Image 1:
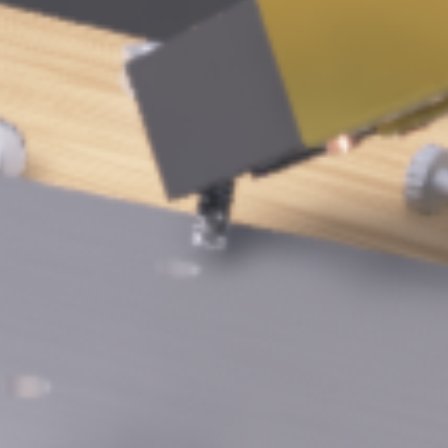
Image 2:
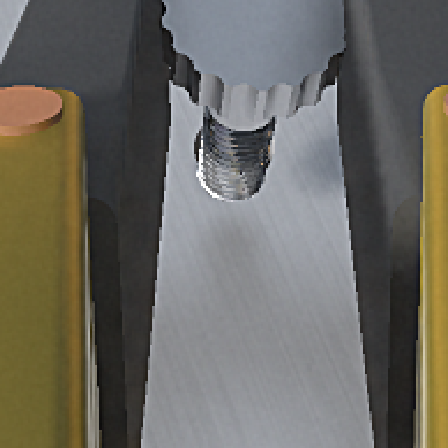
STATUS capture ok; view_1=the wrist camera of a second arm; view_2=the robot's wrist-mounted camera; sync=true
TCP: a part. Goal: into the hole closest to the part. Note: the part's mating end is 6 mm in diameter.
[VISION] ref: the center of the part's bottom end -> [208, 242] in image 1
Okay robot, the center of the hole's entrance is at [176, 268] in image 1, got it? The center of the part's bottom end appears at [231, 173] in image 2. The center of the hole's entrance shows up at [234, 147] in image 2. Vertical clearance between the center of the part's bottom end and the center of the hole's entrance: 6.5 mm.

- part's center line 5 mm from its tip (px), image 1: [213, 211]
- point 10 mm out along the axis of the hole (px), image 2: [232, 88]
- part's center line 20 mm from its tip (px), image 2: [251, 45]
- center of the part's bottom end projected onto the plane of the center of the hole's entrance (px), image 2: [232, 209]
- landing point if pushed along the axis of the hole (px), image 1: [205, 280]
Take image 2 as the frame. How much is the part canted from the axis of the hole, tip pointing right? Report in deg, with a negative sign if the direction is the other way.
-5
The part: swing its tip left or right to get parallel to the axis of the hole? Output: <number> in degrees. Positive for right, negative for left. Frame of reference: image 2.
5
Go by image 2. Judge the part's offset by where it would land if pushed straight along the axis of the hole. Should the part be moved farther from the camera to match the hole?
Yes
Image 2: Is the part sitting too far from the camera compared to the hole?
No
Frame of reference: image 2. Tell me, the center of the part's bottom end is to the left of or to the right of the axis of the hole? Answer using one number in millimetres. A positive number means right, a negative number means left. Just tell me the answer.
0
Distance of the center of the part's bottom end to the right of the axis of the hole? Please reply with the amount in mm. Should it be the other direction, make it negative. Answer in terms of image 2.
0
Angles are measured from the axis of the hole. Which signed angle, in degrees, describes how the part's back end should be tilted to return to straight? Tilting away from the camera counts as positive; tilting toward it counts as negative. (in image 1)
-4°
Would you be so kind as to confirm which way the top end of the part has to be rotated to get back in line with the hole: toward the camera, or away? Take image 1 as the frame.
Toward
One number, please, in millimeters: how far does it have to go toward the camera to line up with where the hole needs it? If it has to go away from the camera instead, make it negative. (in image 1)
-4 mm
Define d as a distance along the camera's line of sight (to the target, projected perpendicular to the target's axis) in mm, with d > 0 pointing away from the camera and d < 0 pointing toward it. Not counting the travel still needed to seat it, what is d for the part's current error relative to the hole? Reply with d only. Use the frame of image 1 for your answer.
-4
